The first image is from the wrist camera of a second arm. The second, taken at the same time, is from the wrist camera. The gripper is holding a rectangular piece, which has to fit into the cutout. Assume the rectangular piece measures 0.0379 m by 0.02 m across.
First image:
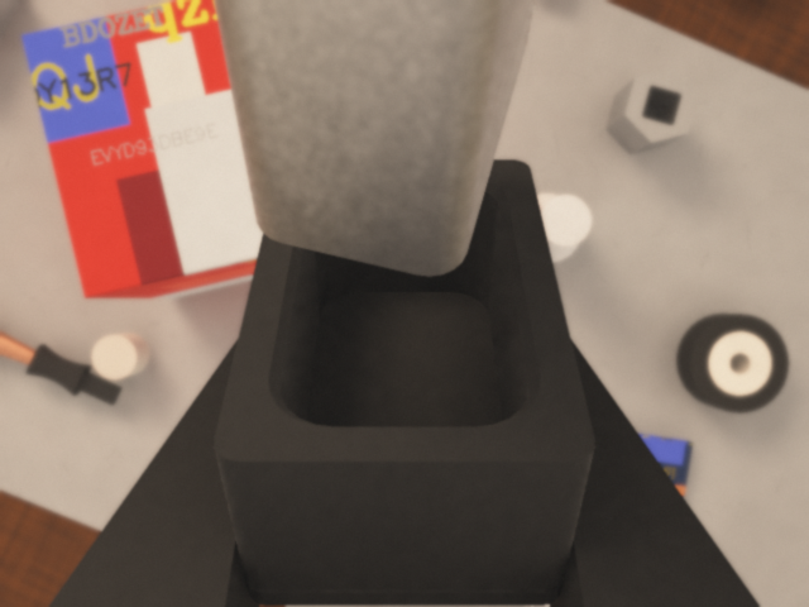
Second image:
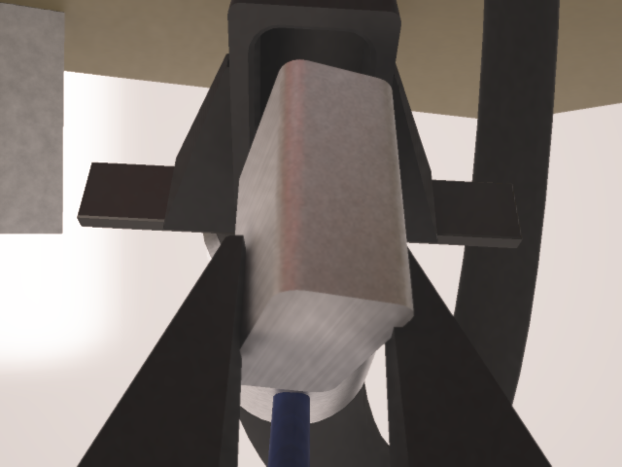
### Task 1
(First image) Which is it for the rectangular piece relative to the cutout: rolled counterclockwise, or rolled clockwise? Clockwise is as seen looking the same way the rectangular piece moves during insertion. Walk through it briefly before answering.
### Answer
Across its leading end, its midline runs from (311, 97) to (500, 137)
Matched to the cutout, that would run from (306, 114) to (501, 119)
So it's rolled about 15° clockwise
Answer: Clockwise
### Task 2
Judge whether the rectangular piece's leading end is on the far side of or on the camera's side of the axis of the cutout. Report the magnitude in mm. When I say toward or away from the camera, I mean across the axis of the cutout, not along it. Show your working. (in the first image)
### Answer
The first image: leading end at (404, 117), cutout at (404, 276)
The second image: leading end at (308, 141), cutout at (308, 124)
Let g be the gap along the axis, d the offset away from the first image's camera, and s the offset to the right in the first image
s ≈ 0.0 mm
In the first image it looks 16.2 mm out along the axis: 0.79 g + 0.61 d = 16.2
In the second image it looks 3.2 mm out along the axis: 0.52 g - 0.85 d + 0.02 s = 3.2
Solving: g = 15.9 mm, d = 6.0 mm
Answer: 6.0 mm to the far side
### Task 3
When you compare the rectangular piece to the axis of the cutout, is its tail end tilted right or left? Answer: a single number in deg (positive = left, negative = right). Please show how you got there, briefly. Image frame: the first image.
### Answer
Leading end at (404, 117)
10 mm back along its center line: (407, 35)
If it were straight, that would be at (404, 19)
The difference has a component of 3.0 px right
At about 10.75 px/mm, that's 3.0 / 10.75 = 0.3 mm
Its tail end leans asin(0.3 / 10) = 2° that way, so its leading end points left
Answer: -2
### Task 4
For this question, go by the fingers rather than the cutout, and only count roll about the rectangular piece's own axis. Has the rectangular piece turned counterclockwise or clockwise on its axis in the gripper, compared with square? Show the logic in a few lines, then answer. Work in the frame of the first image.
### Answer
Across its leading end, its midline runs from (311, 97) to (500, 137)
Square in the fingers, that would run from (305, 118) to (501, 115)
So it's rolled about 18° clockwise
Answer: Clockwise
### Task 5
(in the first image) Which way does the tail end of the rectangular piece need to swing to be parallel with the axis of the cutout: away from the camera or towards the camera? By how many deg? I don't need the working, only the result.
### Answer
16° away
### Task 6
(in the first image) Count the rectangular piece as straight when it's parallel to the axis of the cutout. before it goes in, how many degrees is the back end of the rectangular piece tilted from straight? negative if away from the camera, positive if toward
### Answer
+16°
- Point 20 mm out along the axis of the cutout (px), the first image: (404, 106)
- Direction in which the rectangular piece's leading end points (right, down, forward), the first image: [-0.03, 0.56, 0.83]
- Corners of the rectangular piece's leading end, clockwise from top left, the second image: (285, 54), (399, 83), (325, 205), (235, 189)
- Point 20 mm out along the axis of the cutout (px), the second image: (306, 180)
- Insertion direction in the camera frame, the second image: [0.01, -0.66, 0.75]
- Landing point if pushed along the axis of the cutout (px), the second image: (309, 99)
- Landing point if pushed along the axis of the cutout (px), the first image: (404, 244)
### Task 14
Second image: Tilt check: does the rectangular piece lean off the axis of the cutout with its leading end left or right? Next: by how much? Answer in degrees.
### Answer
1° left
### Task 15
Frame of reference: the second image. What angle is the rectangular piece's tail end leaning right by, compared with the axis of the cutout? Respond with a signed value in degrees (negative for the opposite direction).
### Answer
1
